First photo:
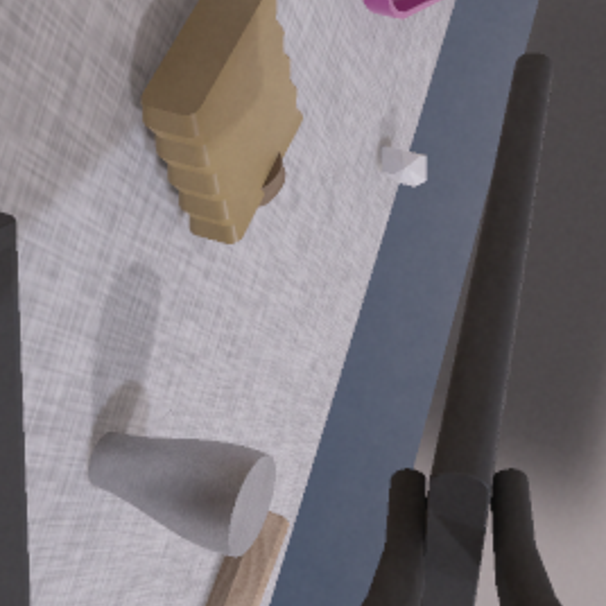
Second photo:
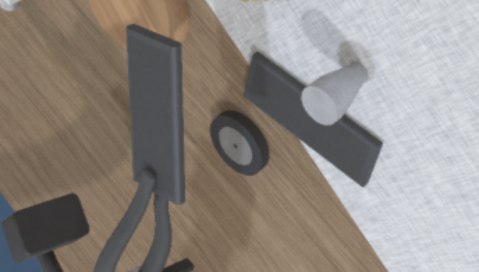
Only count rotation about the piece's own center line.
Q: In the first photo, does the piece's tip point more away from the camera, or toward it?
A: Away
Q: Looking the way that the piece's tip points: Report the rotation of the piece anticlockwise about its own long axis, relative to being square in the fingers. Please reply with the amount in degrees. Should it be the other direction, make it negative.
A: -3
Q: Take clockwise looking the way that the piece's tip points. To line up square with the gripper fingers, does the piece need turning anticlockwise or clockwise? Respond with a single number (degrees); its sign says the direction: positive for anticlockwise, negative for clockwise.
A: +3
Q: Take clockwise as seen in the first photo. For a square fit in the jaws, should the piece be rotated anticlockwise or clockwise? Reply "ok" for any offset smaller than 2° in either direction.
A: Anticlockwise
